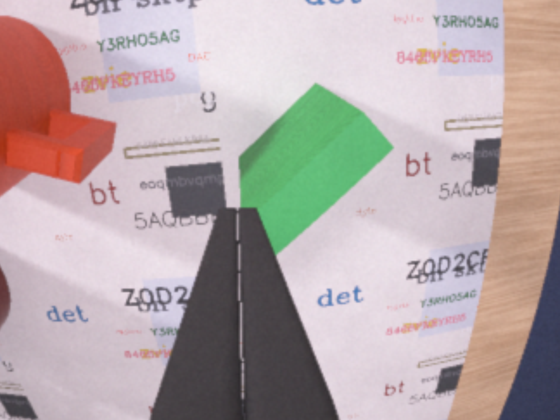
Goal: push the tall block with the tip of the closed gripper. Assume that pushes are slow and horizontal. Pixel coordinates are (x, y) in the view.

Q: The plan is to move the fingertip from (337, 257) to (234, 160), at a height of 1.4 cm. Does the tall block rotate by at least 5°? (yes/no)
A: yes
